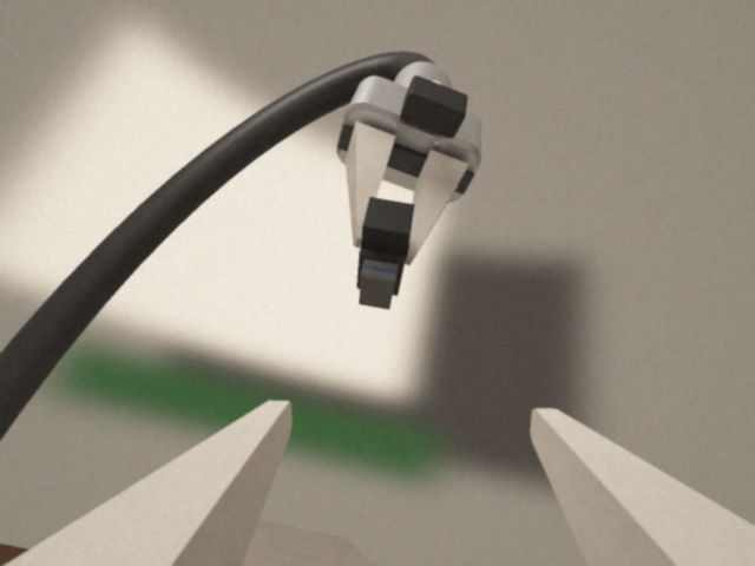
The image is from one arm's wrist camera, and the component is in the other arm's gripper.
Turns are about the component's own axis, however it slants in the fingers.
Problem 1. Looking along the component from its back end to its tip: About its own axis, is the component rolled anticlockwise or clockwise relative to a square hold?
clockwise
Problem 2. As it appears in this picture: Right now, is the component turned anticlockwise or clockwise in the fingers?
anticlockwise
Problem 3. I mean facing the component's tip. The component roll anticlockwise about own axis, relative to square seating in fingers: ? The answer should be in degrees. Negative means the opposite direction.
11.3
